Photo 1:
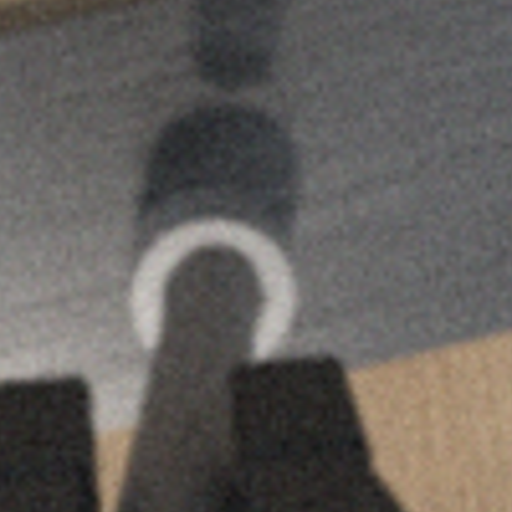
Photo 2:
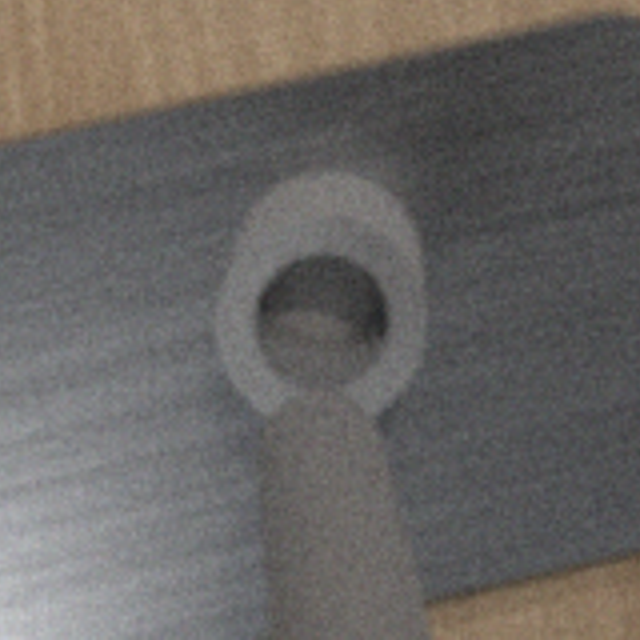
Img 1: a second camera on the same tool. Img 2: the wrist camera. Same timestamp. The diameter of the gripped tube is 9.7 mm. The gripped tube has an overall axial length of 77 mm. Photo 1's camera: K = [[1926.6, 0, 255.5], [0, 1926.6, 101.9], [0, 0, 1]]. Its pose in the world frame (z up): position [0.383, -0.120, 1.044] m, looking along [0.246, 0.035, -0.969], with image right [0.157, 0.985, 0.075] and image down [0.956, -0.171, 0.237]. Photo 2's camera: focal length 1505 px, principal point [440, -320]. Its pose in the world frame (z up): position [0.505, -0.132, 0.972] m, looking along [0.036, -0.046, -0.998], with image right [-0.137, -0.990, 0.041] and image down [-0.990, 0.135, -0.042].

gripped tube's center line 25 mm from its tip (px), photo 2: [349, 632]
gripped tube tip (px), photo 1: [215, 286]
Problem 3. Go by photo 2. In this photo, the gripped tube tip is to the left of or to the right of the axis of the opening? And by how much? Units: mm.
right, 1 mm
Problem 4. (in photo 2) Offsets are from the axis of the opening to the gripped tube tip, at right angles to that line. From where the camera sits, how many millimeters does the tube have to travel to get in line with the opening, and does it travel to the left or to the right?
1 mm, to the left
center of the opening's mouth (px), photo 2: [321, 322]
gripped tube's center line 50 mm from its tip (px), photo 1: [177, 505]
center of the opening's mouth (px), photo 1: [213, 298]
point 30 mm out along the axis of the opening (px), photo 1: [230, 403]
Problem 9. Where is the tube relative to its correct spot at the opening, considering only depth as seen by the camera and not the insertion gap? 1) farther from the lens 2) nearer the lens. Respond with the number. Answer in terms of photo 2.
1
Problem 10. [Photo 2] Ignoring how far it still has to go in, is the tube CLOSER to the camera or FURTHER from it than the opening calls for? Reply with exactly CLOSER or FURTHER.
FURTHER
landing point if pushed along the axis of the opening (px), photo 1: [210, 251]
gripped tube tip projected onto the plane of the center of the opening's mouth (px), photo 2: [323, 387]
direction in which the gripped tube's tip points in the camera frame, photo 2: [-0.16, 0.06, 0.99]
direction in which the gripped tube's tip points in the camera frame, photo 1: [0.04, -0.26, 0.97]
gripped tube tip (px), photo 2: [318, 452]
